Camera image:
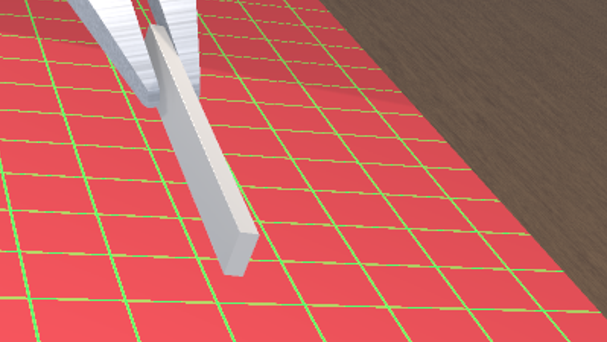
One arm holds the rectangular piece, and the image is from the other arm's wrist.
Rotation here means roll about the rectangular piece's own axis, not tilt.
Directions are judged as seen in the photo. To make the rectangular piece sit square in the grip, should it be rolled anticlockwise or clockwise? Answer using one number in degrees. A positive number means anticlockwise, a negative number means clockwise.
20
